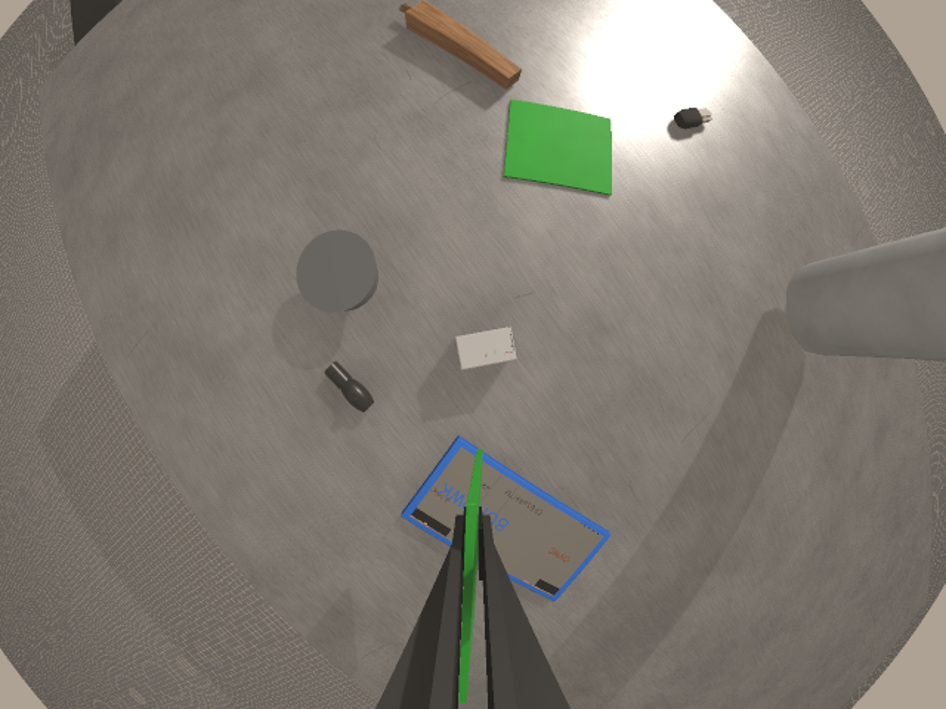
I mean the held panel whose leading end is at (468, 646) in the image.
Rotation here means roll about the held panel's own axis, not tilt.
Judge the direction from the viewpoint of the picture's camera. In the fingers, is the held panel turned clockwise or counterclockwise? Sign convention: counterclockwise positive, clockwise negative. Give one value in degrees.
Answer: -3
